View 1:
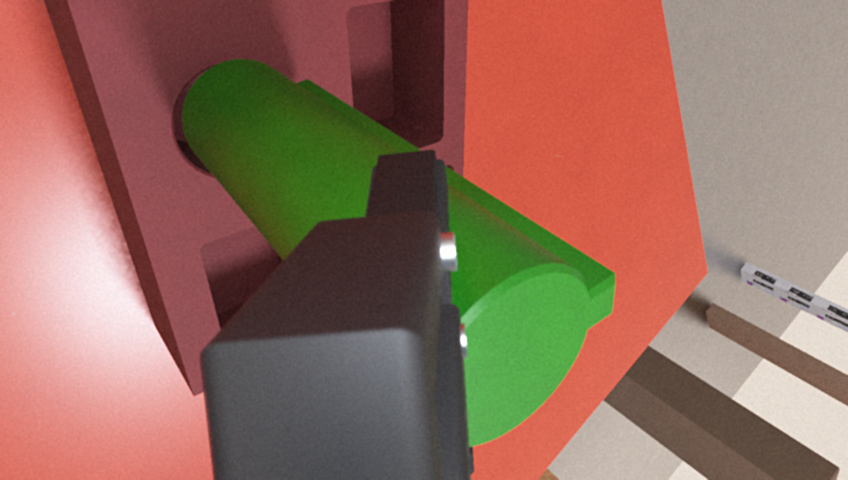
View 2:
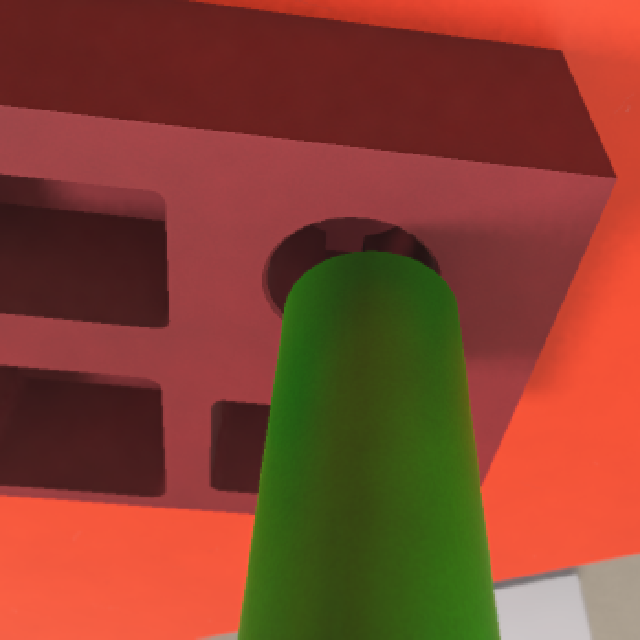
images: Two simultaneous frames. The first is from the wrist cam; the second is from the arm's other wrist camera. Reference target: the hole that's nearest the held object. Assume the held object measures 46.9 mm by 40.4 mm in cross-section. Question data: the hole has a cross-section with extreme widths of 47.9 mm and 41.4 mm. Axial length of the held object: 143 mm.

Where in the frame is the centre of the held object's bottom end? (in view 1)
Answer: (241,116)

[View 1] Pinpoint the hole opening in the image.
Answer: (233,122)

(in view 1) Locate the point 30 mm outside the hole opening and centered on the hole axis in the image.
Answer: (268,149)

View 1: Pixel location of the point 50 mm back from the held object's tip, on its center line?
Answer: (301,170)

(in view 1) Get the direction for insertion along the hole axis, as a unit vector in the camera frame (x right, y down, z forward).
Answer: [-0.60, -0.43, 0.68]

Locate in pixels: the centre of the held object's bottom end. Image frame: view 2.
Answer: (371,314)

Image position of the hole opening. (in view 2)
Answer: (352,285)

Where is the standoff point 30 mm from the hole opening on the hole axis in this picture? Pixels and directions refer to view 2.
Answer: (349,388)

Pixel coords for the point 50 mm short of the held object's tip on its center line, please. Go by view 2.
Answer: (369,515)

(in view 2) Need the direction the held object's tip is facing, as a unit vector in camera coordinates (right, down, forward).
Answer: [0.01, -0.58, 0.82]

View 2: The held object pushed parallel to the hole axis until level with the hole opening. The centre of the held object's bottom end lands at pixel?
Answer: (371,288)

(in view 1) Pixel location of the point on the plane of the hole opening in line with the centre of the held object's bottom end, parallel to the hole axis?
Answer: (232,110)

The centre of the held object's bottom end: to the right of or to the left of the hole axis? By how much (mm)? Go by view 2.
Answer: right, 5 mm

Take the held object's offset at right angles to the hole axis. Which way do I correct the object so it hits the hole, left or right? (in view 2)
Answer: left

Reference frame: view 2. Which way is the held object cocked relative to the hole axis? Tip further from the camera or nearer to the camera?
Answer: further

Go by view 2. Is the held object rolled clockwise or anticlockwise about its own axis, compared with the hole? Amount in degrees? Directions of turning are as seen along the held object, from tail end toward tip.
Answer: anticlockwise, 8 degrees

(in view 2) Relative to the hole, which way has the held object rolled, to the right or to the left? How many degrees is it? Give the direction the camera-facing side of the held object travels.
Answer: left, 8 degrees

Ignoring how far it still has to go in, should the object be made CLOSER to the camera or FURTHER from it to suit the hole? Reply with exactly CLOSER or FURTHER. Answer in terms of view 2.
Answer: CLOSER

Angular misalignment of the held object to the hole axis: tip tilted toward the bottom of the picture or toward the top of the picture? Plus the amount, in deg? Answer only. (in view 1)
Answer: up, 1 degree

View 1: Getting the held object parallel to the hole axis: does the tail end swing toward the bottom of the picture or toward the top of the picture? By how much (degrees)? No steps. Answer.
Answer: up, 1 degree
